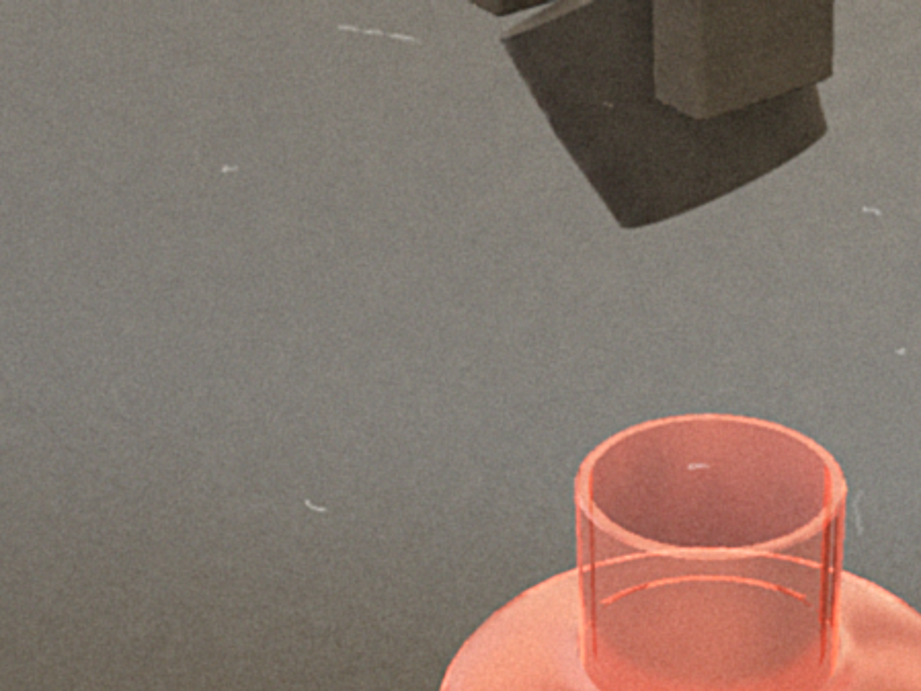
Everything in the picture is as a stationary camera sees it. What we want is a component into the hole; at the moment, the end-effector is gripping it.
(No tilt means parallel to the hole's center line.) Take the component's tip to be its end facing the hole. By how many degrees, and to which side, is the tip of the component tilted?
25.9° to the right
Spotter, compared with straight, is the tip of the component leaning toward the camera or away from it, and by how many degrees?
Toward the camera, 15.3°
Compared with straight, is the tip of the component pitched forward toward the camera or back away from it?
The tip is pitched forward toward the camera.
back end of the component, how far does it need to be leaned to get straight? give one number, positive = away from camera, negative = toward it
-15.3°
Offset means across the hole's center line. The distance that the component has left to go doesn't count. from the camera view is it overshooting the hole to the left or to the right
to the right
